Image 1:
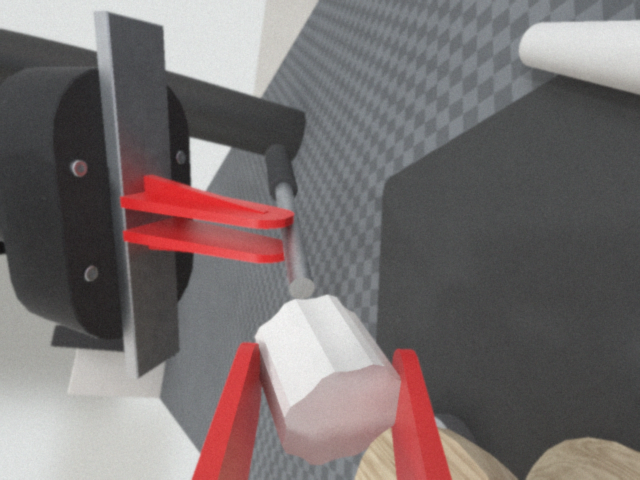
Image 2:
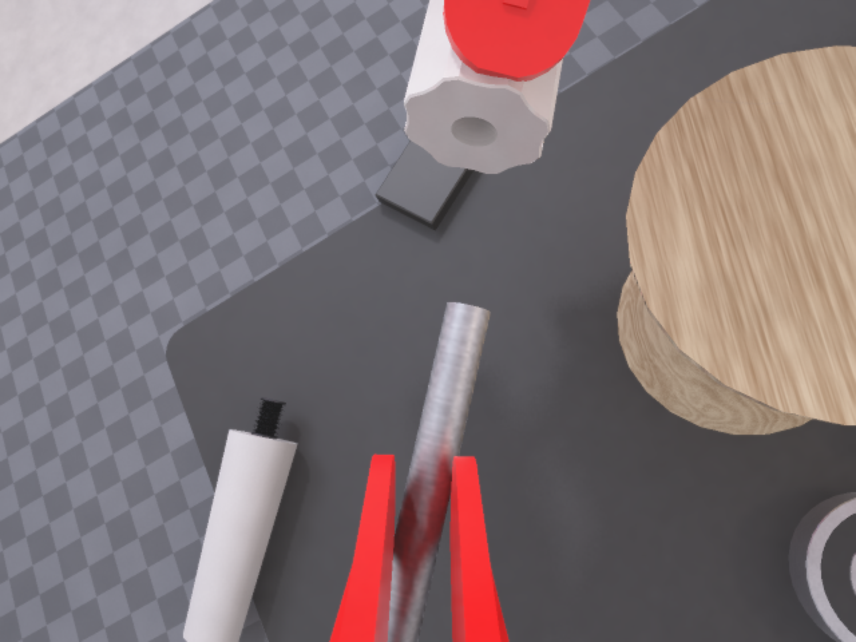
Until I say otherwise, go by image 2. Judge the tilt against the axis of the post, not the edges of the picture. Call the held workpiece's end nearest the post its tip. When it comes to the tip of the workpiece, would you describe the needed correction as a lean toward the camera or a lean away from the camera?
Away
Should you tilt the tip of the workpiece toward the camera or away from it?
away
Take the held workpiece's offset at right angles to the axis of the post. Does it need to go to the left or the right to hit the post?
right
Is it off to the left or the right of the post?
left
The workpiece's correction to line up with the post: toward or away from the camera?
Away
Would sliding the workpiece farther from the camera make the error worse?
No
